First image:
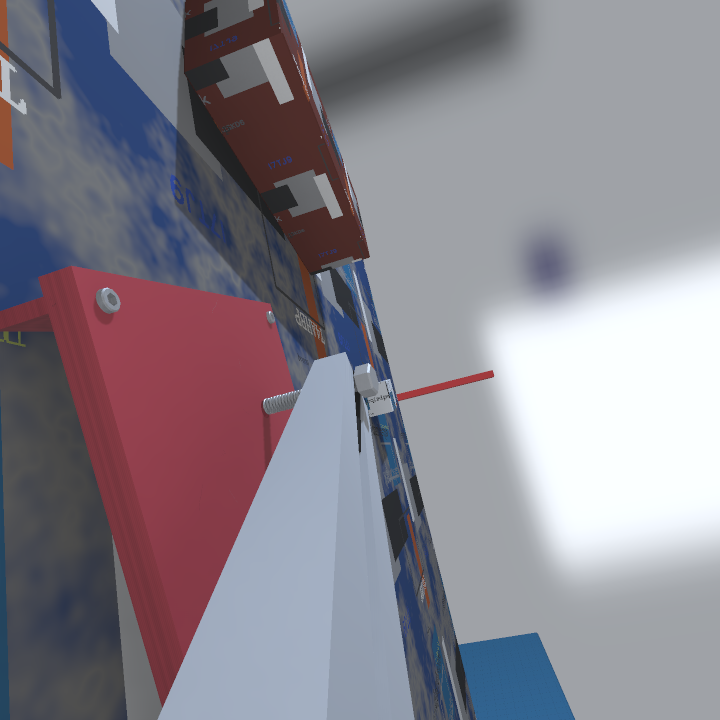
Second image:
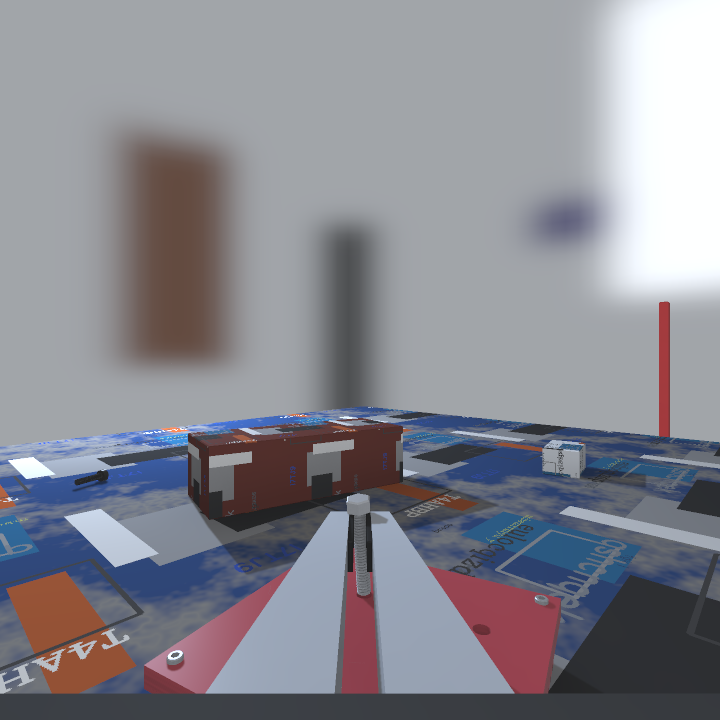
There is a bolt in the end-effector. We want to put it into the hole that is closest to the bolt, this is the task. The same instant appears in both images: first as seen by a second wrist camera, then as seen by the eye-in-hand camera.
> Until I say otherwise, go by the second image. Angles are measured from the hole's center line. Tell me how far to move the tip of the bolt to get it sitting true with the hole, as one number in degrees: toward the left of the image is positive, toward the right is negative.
3°
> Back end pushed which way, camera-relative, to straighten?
Away from the camera.
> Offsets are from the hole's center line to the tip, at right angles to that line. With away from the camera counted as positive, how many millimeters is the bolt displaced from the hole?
1 mm
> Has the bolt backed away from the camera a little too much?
Yes
